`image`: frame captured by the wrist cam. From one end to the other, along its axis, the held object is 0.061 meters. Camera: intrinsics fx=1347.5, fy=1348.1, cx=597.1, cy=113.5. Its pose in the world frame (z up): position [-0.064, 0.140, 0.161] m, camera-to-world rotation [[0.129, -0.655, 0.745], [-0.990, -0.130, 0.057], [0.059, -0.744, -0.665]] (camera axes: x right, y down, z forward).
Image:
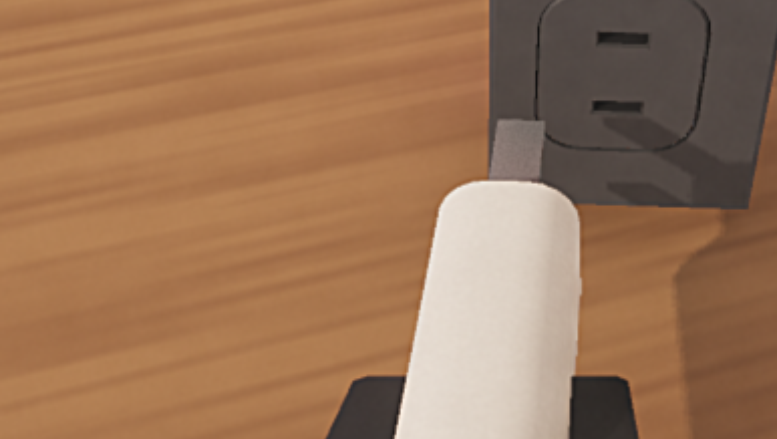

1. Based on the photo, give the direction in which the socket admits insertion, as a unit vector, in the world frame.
[0.99, 0.14, 0.00]

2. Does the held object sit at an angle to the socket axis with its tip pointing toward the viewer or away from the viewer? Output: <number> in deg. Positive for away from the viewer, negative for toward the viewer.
3.5

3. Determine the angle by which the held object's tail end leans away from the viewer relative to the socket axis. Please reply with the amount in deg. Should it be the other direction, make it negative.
-3.5

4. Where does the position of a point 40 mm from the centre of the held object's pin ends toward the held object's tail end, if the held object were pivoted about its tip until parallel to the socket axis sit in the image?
(513, 400)

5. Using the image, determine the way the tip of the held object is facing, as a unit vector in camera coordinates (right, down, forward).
[0.04, -0.62, 0.78]

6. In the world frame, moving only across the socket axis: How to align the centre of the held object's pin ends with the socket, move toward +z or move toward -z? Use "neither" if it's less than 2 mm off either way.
+z

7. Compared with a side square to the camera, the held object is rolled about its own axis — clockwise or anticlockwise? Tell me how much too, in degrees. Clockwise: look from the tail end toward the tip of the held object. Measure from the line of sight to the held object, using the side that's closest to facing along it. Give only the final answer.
Anticlockwise, 7.4 deg

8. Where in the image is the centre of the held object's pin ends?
(523, 159)

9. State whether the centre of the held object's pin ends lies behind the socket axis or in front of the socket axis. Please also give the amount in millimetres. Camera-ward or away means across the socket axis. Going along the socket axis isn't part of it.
Behind, 4 mm

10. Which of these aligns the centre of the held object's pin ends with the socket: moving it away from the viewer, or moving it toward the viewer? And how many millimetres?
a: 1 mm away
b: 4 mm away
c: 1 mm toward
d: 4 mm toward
d

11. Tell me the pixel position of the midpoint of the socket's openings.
(620, 74)

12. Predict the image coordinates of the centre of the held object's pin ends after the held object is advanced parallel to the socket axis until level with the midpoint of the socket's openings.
(526, 95)

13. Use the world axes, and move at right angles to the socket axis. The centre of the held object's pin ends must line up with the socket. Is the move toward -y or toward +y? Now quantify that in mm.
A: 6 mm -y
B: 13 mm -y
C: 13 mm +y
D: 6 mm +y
B

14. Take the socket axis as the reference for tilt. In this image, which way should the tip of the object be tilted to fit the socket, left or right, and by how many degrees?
Left, 3.0 degrees

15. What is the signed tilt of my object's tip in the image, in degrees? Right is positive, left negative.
3.0°

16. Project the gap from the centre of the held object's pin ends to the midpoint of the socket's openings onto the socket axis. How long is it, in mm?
13 mm

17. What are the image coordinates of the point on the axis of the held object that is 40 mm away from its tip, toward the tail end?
(494, 386)

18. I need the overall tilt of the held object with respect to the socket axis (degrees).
4.6 deg
